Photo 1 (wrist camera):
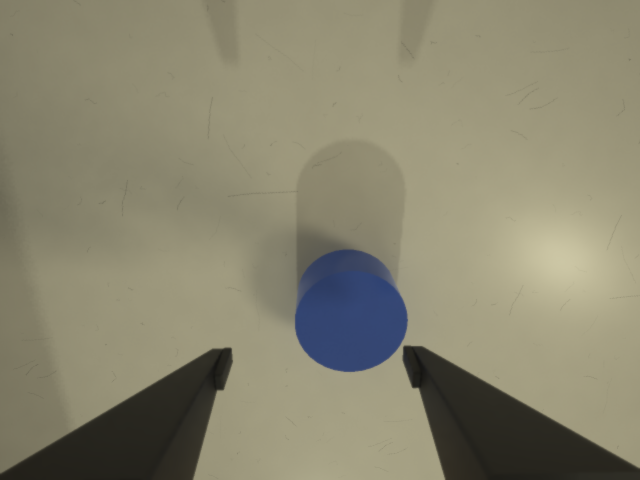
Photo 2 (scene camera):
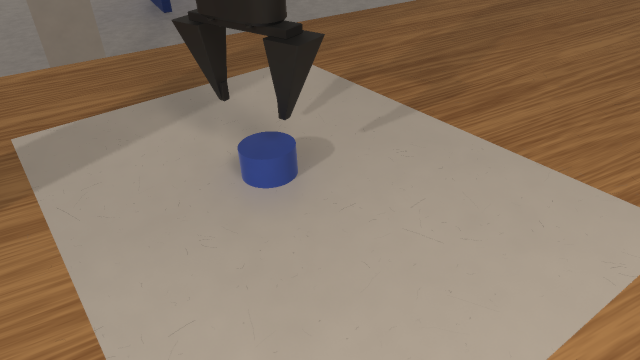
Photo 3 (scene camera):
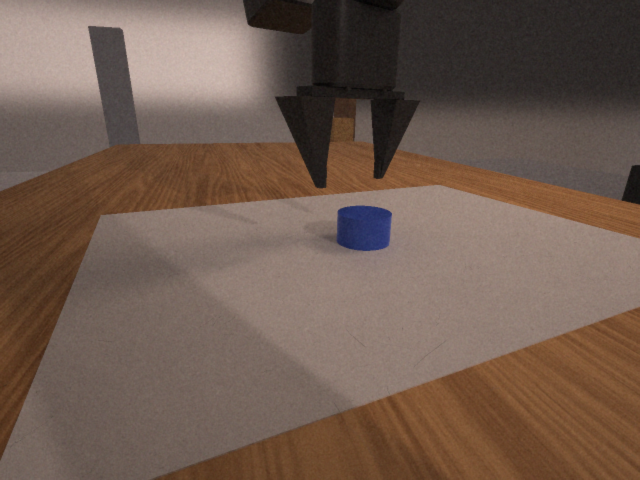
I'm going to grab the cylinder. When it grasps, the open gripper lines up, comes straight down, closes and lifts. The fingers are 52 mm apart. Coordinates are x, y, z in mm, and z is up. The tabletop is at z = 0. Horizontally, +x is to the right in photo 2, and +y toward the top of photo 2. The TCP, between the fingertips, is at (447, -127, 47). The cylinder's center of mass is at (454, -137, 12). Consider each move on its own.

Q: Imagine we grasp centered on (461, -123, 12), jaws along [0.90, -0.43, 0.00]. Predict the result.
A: It slips out as the fingers close.

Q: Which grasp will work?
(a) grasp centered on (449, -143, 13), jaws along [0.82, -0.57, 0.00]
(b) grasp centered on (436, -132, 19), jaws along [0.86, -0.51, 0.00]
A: (a)

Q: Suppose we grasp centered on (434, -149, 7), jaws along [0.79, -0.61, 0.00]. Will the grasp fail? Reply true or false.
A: true

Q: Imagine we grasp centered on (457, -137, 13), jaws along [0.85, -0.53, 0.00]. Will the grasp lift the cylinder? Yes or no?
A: Yes

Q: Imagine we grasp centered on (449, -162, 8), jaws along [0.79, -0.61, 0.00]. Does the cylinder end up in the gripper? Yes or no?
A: No

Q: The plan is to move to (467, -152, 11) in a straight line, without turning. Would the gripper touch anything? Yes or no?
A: Yes
